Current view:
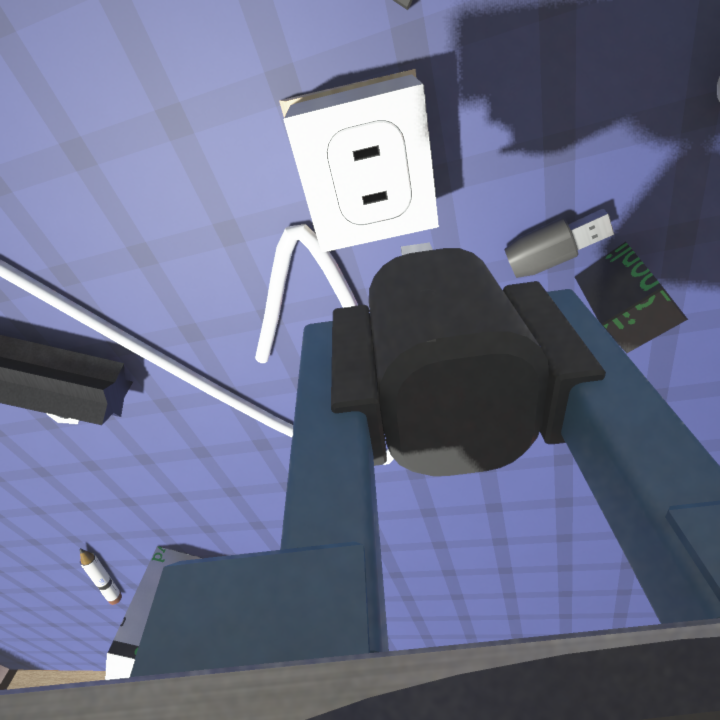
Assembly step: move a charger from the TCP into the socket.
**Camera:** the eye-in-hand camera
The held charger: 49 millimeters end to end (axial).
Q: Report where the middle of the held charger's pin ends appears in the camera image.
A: (416, 273)
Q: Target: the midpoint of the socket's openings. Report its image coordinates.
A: (370, 176)
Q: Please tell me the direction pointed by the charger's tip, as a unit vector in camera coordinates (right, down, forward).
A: [-0.04, -0.58, 0.81]
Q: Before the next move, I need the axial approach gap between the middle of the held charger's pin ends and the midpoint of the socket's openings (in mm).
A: 44 mm
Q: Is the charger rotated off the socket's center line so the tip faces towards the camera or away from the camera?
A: away
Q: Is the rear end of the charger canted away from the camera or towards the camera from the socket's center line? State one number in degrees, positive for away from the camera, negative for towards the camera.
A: -3
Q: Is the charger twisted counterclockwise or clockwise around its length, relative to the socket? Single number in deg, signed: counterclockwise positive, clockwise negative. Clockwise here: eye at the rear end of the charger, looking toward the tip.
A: -4
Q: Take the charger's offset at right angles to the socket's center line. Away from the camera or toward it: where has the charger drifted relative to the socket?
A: Away from it
